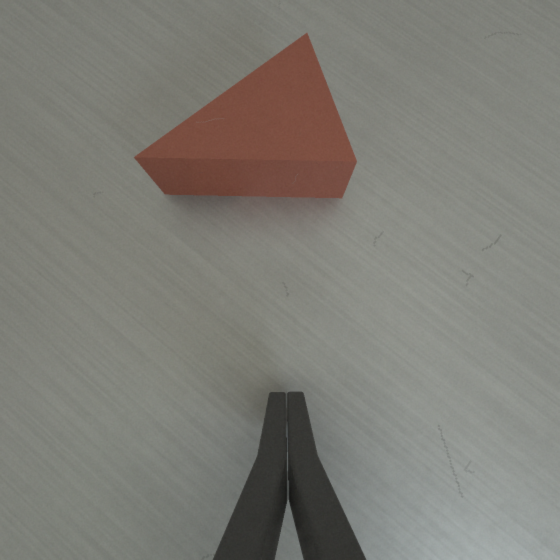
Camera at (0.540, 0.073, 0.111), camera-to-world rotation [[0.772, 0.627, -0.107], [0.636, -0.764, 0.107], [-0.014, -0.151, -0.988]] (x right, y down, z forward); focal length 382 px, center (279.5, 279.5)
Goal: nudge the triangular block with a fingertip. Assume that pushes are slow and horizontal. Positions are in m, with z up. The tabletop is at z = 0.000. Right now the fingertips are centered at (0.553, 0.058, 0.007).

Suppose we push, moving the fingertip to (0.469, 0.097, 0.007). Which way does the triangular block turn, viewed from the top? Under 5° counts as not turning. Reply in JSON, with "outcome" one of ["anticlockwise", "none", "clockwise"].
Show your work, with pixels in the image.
The push goes from (286, 415) to (148, 119).
In the image, it goes mostly up.
The center of mass is at (268, 140). Projected to the push's height, it's at (269, 149).
The push's line passes left of the center of mass.
Pushing up, left of the center of mass, turns it clockwise.
Answer: {"outcome": "clockwise"}

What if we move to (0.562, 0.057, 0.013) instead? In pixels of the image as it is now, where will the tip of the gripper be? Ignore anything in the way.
(311, 448)
